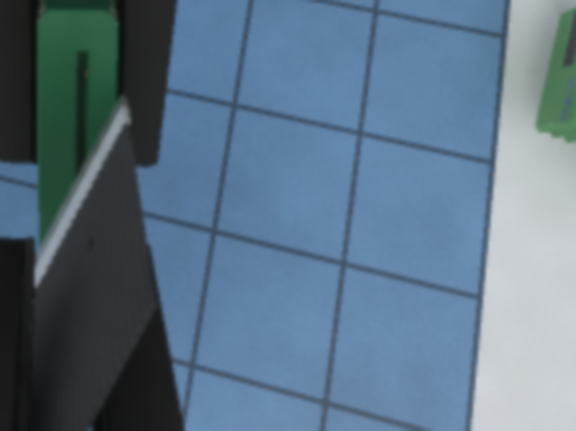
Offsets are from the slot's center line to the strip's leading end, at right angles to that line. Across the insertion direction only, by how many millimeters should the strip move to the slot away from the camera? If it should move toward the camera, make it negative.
-4.3 mm
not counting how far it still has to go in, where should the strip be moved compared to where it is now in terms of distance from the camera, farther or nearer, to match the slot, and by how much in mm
nearer, 4.3 mm
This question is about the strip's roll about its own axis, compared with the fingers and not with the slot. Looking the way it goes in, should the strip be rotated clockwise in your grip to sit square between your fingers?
No
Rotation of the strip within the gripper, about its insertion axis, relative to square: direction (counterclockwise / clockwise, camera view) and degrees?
clockwise, 27°
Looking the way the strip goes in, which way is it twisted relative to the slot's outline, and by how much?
Clockwise, 27°
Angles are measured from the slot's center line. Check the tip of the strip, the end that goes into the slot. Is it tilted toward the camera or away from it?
Away from it
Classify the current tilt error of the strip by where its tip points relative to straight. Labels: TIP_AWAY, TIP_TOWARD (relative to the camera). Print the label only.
TIP_AWAY
